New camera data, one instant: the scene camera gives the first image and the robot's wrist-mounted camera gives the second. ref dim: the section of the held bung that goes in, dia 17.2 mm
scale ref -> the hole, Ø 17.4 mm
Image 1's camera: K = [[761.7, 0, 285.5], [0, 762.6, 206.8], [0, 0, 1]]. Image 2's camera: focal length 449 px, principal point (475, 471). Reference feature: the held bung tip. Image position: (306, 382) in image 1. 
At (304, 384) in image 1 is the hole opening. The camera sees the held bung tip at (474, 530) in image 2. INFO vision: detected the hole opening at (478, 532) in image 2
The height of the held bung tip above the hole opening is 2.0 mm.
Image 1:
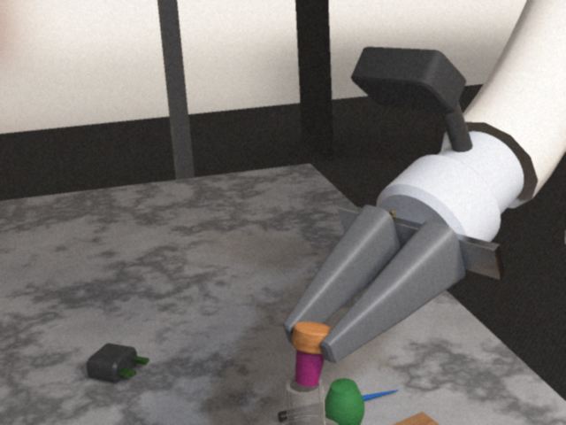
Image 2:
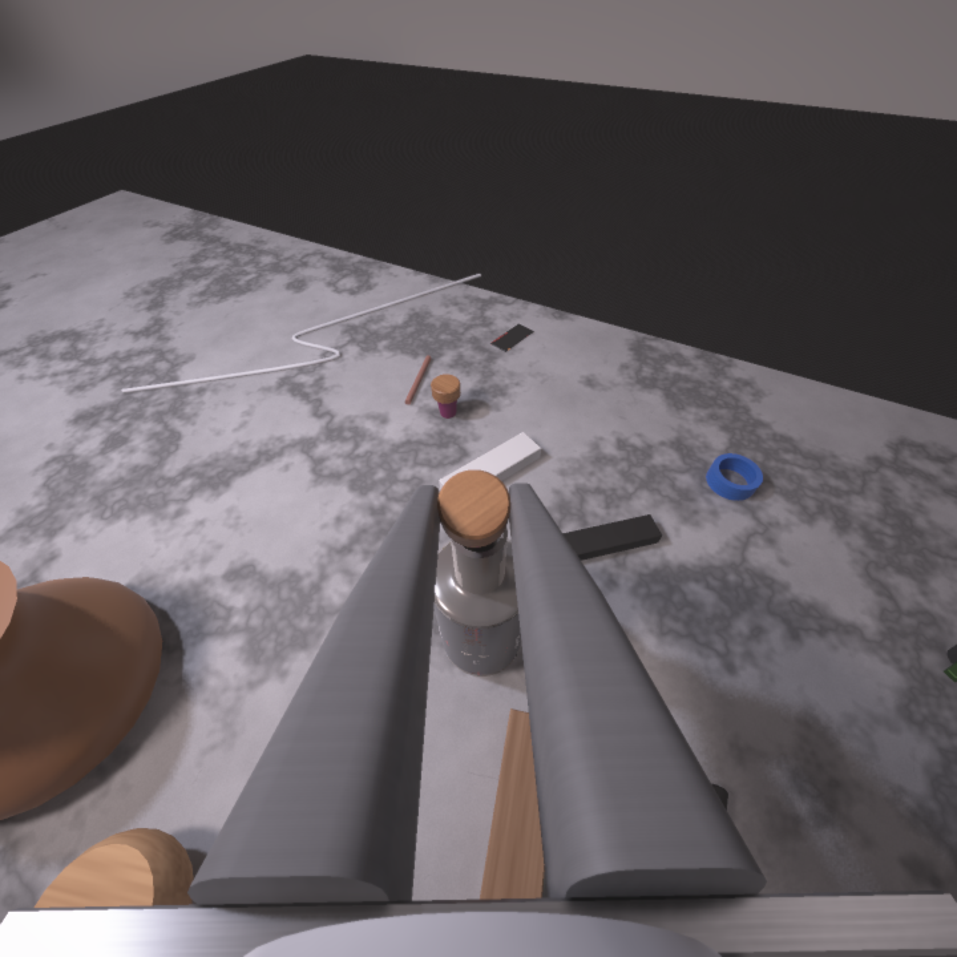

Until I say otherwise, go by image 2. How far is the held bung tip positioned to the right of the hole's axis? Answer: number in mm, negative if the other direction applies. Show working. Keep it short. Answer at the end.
Leading end at (474, 530), hole at (478, 532)
Gap along the axis ≈ 2.0 mm
Pushed straight in, it lands at (474, 533)
Its miss has a component of 4.4 px left
Scale that way ≈ 2.52 px/mm
Offset = 4.4 / 2.52 = 1.7 mm
Final answer: -1.7
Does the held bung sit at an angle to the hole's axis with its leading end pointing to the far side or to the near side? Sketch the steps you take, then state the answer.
Leading end at (474, 530)
30 mm back along its center line: (474, 506)
If it were straight, that would be at (472, 484)
The difference has a component of 19.5 px to the near side
At about 2.43 px/mm, that's 19.5 / 2.43 = 8.0 mm
Its top leans asin(8.0 / 30) = 15° that way, so its leading end points to the far side
Final answer: Far side
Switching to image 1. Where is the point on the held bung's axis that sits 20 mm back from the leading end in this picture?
(311, 349)
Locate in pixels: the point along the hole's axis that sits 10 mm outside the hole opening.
(303, 369)
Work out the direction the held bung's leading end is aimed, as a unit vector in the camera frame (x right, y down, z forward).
[-0.13, 0.98, 0.13]
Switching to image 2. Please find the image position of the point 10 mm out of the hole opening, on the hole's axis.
(478, 518)
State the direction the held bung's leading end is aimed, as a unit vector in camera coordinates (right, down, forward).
[0.00, 0.39, 0.92]
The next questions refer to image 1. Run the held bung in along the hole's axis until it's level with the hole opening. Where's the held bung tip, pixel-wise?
(306, 385)
